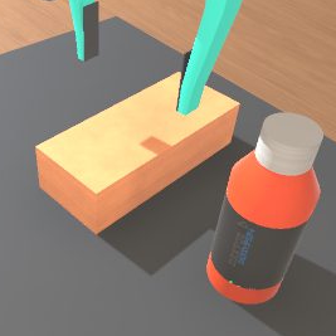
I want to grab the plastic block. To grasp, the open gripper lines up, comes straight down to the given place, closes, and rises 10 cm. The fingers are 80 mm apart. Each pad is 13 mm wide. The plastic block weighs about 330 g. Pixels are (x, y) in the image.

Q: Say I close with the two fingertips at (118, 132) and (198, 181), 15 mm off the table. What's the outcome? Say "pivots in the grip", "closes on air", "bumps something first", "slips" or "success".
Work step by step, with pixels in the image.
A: Way in: a finger hits the plastic block at (113, 111).
Answer: bumps something first
